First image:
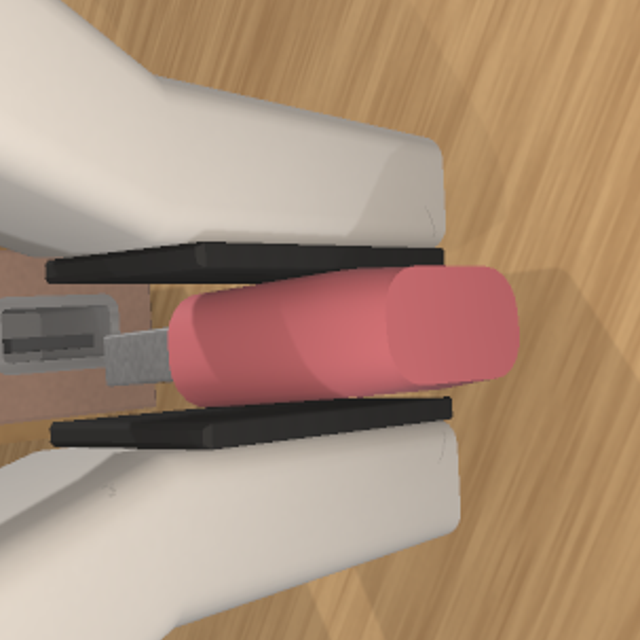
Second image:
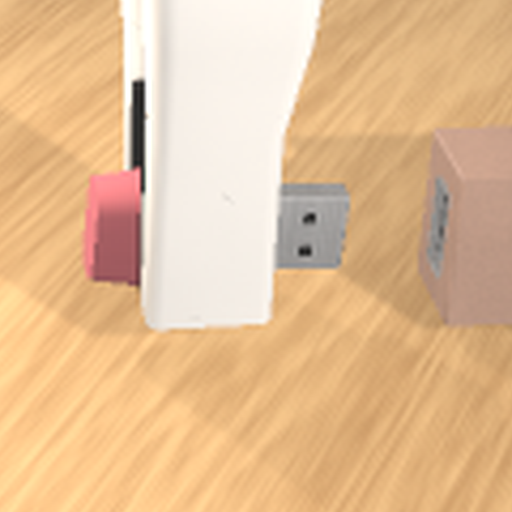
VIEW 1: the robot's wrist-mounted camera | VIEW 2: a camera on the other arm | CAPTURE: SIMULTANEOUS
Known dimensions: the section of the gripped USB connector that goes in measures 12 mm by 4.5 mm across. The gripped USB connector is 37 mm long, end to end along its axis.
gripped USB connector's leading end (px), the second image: (341, 226)
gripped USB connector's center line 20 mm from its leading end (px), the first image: (304, 341)
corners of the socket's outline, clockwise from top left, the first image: (0, 309), (109, 304), (111, 355), (3, 363)
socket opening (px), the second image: (438, 226)
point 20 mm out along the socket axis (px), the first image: (191, 320)
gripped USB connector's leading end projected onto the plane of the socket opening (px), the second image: (432, 223)
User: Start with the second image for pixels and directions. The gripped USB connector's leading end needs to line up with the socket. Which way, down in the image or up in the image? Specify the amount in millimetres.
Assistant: 0.5 mm down
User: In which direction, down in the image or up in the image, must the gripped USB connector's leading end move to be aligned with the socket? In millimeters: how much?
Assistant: 0.5 mm down
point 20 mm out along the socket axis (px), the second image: (304, 231)
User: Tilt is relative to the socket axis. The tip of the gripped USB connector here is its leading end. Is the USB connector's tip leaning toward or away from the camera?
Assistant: It's leaning away from the camera.
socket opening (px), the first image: (58, 333)
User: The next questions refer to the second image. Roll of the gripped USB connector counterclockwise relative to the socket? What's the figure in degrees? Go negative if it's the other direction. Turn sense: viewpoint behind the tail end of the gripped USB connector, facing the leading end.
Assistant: -1.0
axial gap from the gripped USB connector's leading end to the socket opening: 13.7 mm
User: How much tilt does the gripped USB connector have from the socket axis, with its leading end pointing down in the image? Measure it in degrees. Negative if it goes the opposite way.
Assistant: +1.4
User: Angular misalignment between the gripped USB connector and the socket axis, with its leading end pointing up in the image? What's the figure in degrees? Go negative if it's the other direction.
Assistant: -1.4
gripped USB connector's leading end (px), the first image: (158, 358)
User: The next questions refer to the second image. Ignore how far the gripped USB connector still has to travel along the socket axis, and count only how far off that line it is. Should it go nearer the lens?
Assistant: Yes
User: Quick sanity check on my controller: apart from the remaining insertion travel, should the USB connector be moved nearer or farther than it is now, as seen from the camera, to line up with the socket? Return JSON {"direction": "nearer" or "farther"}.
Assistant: {"direction": "nearer"}
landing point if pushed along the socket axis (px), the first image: (69, 364)
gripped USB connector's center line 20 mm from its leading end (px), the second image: (206, 227)
